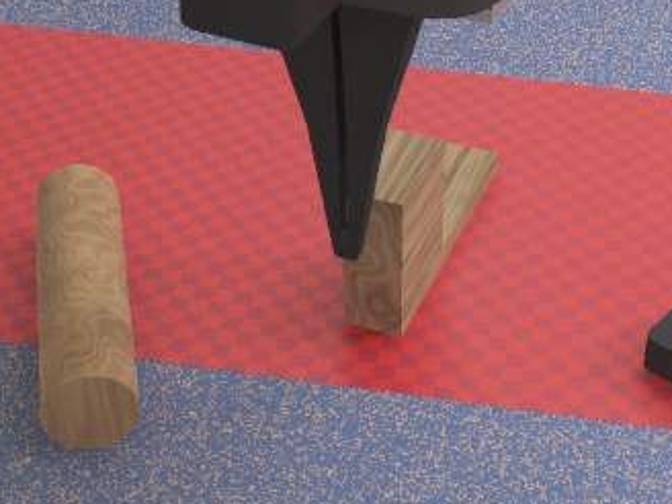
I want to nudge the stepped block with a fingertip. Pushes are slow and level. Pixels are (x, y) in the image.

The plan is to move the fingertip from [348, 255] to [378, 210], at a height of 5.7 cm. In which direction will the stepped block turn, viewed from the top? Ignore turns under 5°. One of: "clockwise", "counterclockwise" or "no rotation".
no rotation
